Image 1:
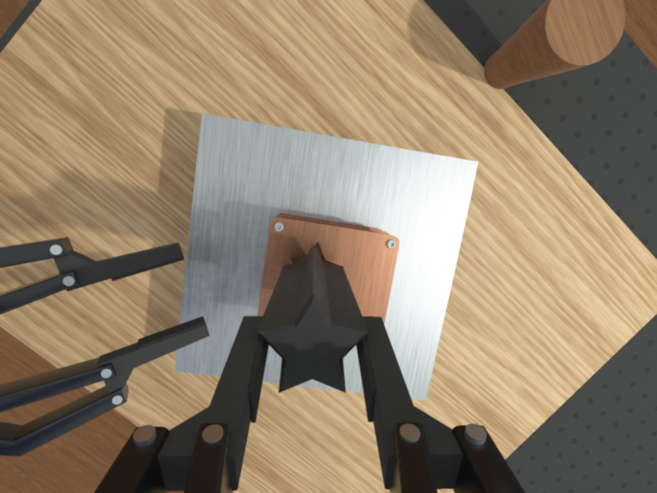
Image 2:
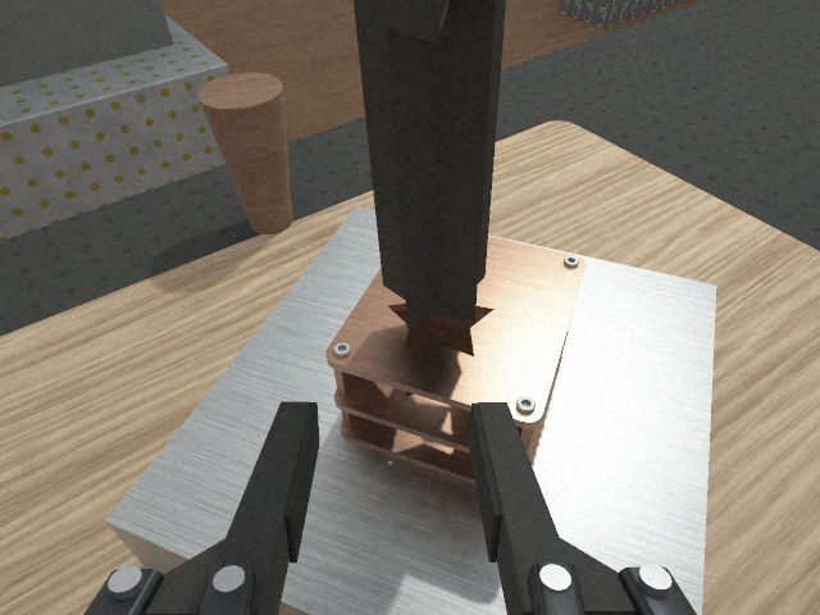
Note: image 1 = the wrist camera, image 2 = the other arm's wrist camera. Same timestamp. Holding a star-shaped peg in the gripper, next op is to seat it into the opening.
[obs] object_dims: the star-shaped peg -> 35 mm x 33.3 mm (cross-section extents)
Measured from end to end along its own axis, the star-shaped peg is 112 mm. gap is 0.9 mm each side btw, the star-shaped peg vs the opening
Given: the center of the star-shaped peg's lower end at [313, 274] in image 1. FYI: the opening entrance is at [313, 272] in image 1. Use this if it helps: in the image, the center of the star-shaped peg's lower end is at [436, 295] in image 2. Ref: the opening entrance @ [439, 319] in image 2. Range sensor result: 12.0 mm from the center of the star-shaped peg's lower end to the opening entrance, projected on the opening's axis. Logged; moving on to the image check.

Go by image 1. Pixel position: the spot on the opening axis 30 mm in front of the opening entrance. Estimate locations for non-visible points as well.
[315, 284]

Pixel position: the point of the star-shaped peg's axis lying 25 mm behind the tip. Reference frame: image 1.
[313, 284]

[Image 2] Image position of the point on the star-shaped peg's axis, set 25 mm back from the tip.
[435, 237]

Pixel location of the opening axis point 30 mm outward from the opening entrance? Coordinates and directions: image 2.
[440, 253]

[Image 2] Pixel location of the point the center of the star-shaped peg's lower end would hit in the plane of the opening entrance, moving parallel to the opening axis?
[435, 320]

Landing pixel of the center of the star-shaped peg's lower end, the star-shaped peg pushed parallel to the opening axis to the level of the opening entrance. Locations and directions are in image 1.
[312, 270]

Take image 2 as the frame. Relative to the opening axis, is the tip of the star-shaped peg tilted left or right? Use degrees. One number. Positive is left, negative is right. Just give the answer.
-1

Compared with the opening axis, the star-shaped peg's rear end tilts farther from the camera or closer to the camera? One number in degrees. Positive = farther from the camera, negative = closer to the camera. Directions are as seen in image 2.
-2

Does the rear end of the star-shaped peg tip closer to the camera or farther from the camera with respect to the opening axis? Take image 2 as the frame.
Closer

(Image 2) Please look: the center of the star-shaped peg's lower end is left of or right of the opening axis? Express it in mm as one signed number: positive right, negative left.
-1

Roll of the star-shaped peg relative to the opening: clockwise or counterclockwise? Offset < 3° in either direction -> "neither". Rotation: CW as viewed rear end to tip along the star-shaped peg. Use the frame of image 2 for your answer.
Counterclockwise

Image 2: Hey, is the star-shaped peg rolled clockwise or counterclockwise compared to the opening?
Counterclockwise
